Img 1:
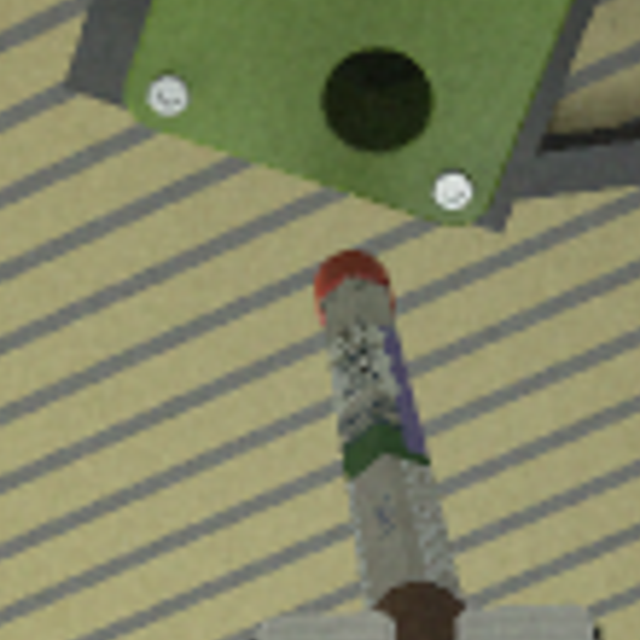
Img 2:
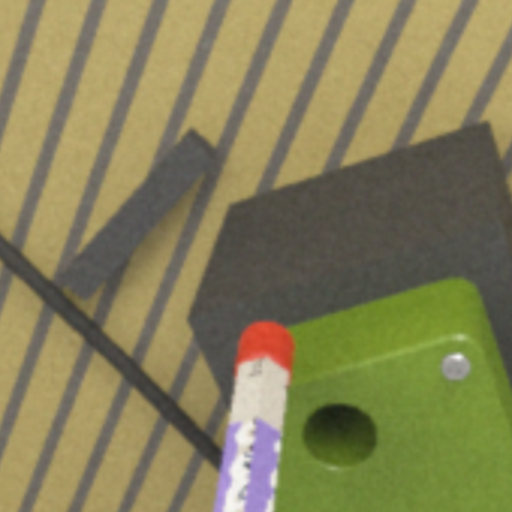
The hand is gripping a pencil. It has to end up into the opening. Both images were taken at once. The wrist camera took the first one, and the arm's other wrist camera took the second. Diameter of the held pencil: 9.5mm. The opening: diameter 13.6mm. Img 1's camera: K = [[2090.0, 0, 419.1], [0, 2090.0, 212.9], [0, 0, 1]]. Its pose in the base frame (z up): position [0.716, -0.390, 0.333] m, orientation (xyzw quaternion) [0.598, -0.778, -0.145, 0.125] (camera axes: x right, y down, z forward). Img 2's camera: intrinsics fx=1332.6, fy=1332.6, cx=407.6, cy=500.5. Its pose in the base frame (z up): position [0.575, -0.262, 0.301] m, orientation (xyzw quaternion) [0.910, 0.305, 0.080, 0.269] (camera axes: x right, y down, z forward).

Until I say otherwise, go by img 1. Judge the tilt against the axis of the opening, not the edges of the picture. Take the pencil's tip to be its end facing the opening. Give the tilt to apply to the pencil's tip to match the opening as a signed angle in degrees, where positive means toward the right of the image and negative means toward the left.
+4°

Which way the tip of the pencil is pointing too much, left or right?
It points too much to the left.

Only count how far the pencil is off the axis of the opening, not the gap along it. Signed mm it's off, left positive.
3 mm

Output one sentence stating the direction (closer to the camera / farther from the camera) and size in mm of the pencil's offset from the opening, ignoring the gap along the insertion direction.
The pencil is 23 mm farther from the camera.

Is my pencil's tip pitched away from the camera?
Yes.
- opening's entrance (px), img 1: [378, 101]
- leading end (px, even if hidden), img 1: [351, 283]
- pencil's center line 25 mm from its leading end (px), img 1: [364, 348]
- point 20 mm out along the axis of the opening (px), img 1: [378, 158]
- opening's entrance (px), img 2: [339, 437]
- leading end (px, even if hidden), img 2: [267, 342]
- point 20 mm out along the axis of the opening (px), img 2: [332, 495]
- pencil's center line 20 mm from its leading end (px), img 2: [257, 410]
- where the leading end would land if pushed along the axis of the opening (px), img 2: [269, 335]
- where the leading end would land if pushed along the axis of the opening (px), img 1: [351, 274]
